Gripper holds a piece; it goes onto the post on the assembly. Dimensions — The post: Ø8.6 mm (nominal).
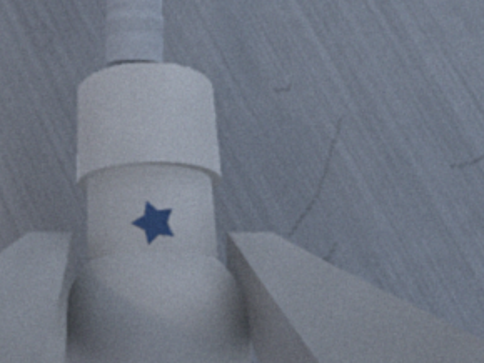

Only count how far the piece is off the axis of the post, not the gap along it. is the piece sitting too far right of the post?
yes
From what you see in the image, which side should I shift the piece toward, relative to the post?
The left
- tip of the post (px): (134, 64)
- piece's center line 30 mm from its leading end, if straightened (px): (145, 313)
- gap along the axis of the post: 4.4 mm
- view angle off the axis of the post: 80°
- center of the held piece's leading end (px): (144, 89)
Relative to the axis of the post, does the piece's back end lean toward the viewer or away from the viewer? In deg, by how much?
toward, 15°
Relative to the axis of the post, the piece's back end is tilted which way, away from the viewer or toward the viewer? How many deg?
toward, 15°
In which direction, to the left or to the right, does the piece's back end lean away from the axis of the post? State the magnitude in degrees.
right, 2°
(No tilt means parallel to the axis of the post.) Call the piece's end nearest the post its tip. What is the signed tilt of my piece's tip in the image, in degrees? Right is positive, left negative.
-2°
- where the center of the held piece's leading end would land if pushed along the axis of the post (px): (144, 60)
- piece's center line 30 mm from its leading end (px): (154, 315)
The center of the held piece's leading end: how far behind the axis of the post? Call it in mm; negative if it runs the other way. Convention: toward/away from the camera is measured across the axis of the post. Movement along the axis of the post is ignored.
-3.9
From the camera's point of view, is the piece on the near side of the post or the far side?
The near side.
